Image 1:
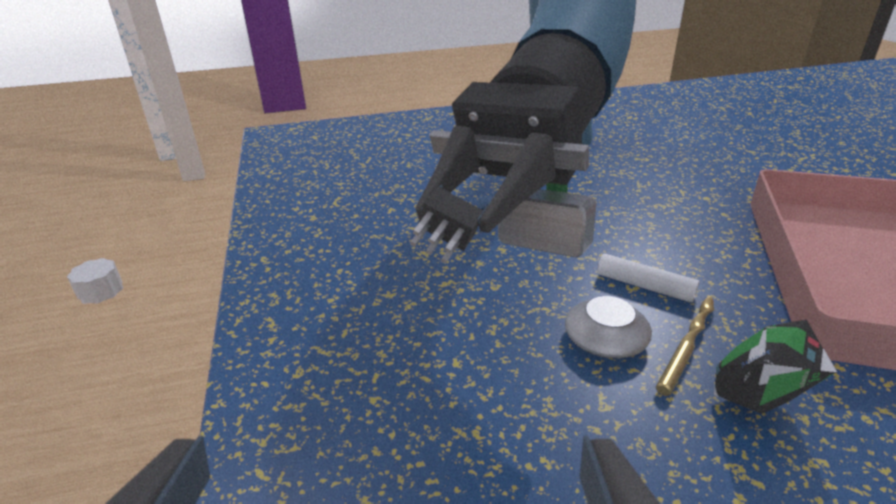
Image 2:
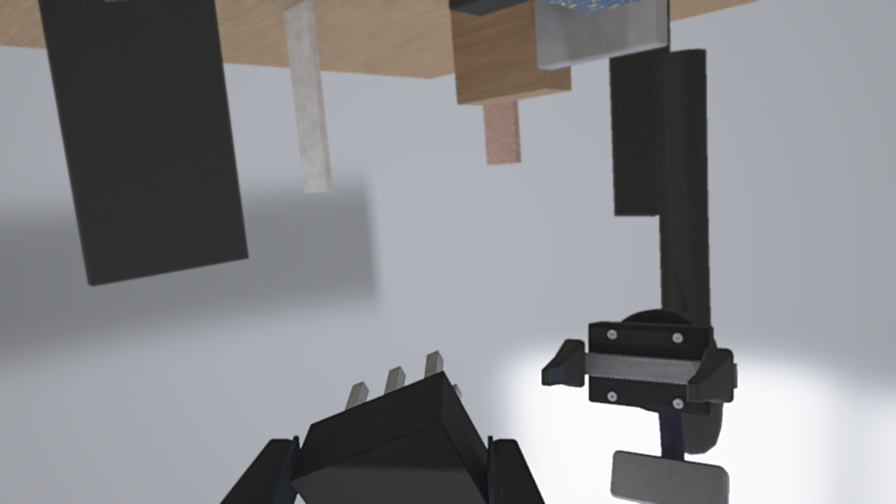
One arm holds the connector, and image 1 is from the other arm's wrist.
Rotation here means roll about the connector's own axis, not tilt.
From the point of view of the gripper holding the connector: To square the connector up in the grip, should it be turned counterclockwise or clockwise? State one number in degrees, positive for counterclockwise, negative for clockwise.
-26

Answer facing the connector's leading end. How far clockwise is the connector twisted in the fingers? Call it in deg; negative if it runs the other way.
26

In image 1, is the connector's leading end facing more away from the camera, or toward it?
Toward
